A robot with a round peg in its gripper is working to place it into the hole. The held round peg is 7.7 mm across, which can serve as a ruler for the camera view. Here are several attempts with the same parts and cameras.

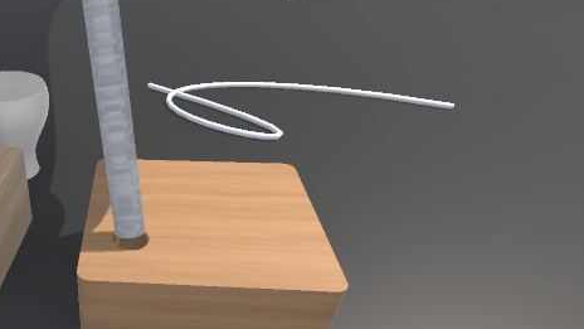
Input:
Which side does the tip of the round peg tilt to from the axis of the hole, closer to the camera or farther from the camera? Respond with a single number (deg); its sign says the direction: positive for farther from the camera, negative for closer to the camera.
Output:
-17

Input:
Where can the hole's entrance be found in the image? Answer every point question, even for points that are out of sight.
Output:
x=130, y=238

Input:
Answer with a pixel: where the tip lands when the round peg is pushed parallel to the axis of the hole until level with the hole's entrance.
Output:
x=130, y=239

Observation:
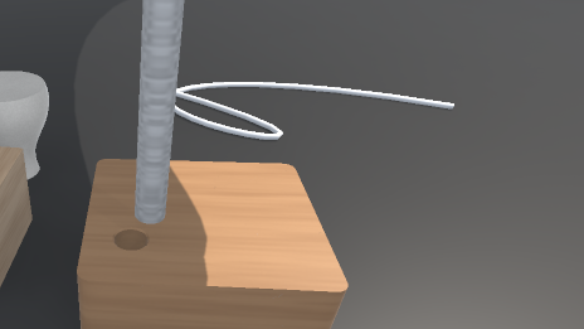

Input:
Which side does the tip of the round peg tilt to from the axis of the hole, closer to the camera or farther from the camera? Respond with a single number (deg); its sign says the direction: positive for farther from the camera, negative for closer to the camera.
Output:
1

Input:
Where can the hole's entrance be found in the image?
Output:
x=130, y=238

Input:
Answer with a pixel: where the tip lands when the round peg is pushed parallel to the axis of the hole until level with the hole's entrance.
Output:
x=148, y=233

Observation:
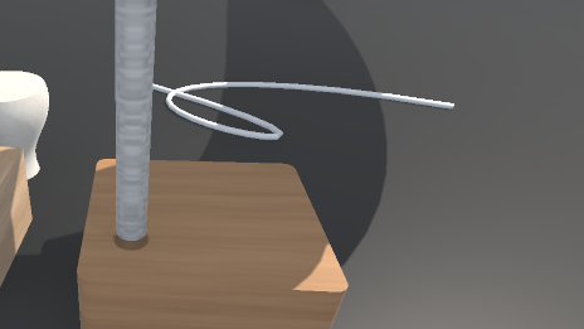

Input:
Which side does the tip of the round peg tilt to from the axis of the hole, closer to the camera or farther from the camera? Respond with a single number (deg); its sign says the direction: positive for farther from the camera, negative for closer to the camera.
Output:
0

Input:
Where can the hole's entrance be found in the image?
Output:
x=130, y=238

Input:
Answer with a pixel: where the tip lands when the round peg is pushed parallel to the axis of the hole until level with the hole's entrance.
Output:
x=131, y=238

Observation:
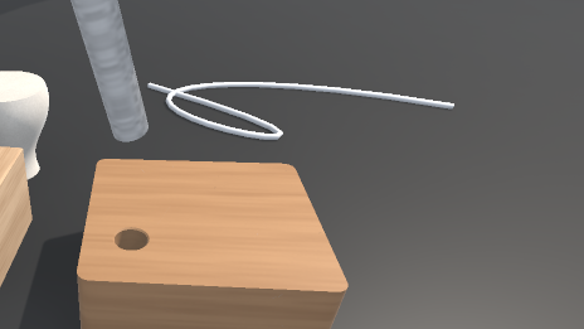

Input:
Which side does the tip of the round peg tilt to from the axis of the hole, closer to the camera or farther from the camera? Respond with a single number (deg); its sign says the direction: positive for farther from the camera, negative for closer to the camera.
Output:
11

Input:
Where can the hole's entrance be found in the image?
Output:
x=130, y=238

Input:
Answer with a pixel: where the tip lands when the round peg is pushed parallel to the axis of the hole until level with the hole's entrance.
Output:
x=128, y=244

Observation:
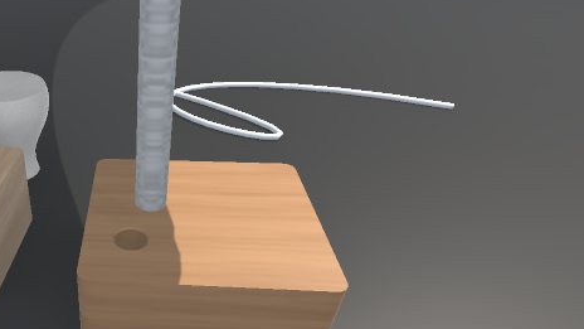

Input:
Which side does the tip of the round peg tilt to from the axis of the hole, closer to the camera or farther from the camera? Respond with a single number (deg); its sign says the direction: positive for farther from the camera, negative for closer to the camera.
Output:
-1

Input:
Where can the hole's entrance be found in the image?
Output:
x=130, y=238

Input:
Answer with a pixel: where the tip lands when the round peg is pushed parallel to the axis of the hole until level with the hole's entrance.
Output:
x=149, y=234

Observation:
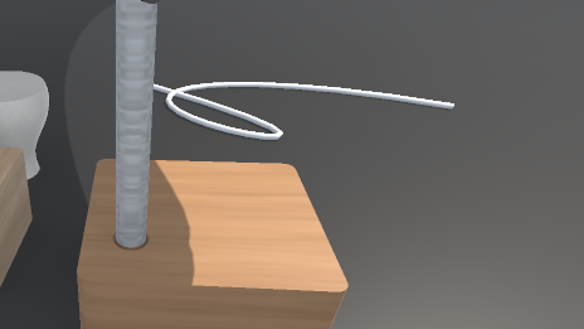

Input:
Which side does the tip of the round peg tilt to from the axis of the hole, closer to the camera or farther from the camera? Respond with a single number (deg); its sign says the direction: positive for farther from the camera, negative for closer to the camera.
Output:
0

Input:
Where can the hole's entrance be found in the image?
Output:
x=130, y=238

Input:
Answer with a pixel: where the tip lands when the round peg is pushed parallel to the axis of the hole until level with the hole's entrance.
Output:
x=130, y=238
